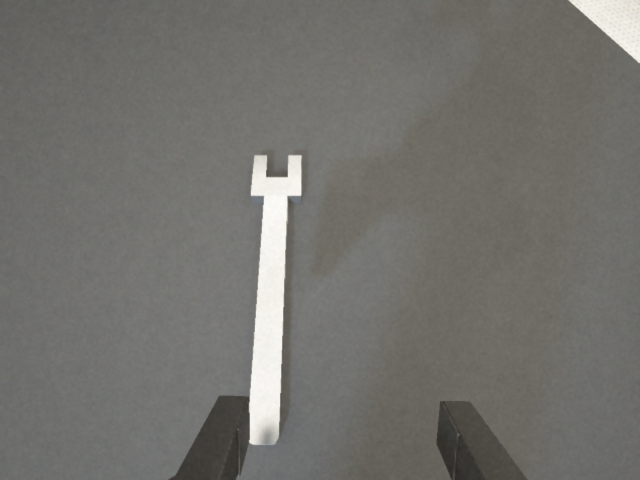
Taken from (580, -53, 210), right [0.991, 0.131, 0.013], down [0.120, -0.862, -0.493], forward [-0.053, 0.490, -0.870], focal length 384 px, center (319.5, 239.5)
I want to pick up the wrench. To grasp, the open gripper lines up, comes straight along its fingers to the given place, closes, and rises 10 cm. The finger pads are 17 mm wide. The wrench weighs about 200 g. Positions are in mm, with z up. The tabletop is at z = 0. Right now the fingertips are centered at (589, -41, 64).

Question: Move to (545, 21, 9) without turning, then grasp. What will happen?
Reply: It's held firmly, and lifts cleanly.
